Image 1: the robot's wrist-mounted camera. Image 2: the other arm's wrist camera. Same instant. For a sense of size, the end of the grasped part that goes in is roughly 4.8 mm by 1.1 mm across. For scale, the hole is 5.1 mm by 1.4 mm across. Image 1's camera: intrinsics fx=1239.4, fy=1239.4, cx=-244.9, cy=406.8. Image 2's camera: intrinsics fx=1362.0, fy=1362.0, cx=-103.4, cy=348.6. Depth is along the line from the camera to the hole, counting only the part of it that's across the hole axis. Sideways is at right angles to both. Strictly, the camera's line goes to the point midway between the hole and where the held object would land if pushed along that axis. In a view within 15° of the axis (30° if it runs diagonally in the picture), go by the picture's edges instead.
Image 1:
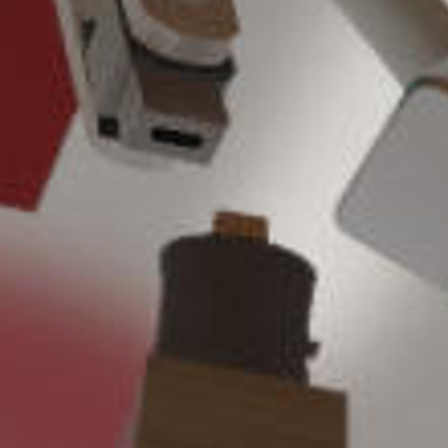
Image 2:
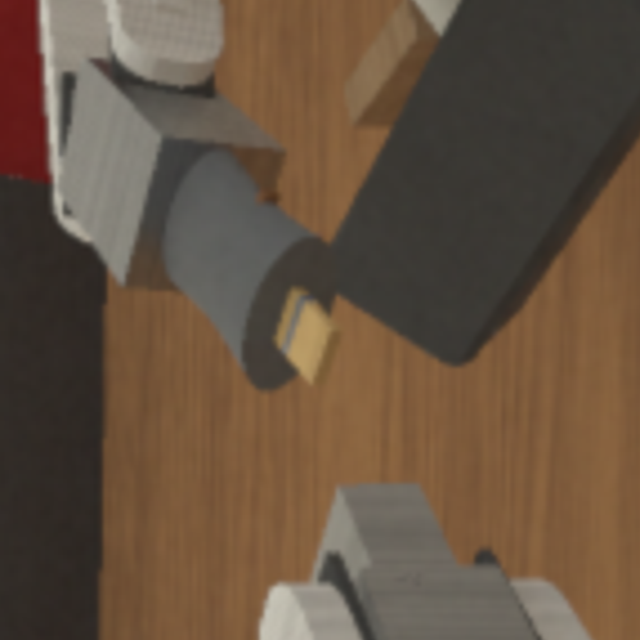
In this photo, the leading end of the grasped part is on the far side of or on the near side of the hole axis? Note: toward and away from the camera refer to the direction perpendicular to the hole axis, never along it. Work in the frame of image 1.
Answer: far side
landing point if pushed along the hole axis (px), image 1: [218, 141]
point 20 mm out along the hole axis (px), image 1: [207, 257]
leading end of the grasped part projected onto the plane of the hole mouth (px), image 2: [384, 485]
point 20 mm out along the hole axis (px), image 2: [285, 344]
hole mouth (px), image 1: [176, 138]
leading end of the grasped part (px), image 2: [327, 358]
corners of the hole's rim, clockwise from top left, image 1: [154, 126], [205, 137], [199, 149], [149, 139]
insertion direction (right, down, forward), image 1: [0.11, -0.68, 0.72]
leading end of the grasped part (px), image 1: [241, 217]

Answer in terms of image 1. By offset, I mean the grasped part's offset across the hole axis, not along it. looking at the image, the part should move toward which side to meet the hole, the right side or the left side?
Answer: the left side
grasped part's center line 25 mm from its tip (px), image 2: [207, 224]
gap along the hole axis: 13.2 mm
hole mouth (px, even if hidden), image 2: [361, 529]
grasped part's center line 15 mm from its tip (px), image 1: [232, 328]
